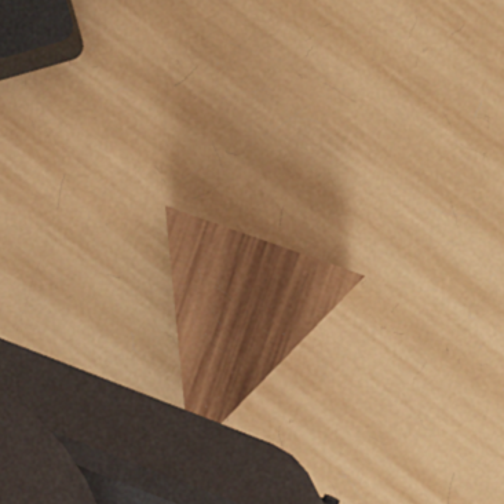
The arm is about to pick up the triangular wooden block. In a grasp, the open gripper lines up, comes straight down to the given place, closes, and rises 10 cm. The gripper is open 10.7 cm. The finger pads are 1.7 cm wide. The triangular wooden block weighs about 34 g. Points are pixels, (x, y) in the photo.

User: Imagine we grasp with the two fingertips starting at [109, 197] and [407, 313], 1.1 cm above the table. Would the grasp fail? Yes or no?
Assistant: No
